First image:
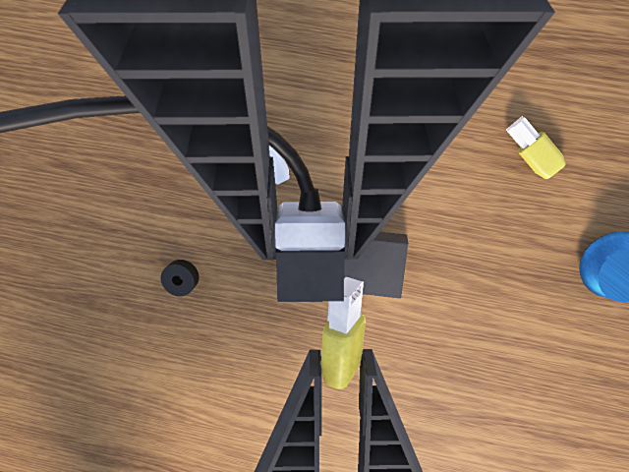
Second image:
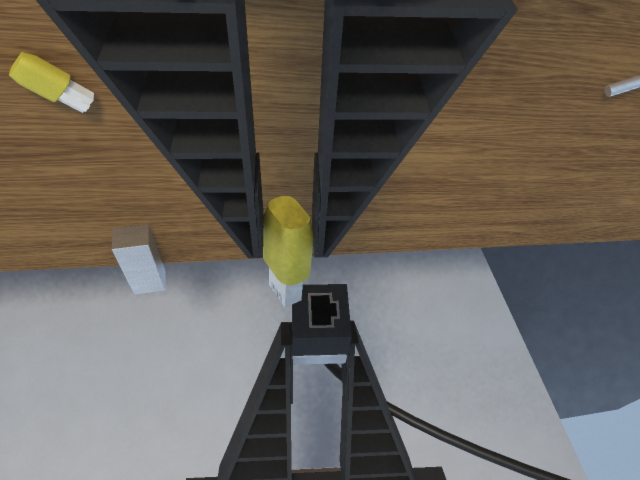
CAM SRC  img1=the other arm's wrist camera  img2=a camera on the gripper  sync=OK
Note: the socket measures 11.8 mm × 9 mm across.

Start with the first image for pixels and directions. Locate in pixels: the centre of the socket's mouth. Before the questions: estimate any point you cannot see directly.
(310,287)
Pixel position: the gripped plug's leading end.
(347,286)
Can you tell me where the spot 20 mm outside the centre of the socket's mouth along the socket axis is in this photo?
(311,342)
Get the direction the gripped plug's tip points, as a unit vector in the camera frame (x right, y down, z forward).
[0.04, -0.89, -0.45]
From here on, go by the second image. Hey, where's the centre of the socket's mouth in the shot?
(320,310)
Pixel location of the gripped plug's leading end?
(284,292)
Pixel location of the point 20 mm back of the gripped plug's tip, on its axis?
(286,255)
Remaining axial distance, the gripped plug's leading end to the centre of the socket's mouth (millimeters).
2.4 mm
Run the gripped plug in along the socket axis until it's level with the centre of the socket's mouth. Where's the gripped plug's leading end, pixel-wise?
(285,295)
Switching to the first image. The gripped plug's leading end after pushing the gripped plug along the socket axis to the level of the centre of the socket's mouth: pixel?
(347,280)
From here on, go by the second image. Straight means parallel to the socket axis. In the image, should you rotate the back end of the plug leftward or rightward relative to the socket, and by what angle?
Leftward, 2°
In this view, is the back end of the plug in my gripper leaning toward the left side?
No
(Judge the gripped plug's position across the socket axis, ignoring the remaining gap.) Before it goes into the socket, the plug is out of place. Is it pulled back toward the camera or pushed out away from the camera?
Pushed out
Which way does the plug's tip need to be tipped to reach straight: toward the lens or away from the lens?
Away from the lens, by 9°.
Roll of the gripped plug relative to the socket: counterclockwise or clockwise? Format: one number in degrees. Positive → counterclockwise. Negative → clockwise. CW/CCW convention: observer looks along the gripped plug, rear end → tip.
29
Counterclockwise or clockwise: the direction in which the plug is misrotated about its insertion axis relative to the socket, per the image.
counterclockwise
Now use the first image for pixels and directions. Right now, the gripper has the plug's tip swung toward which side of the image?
Right
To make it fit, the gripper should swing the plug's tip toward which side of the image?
Left
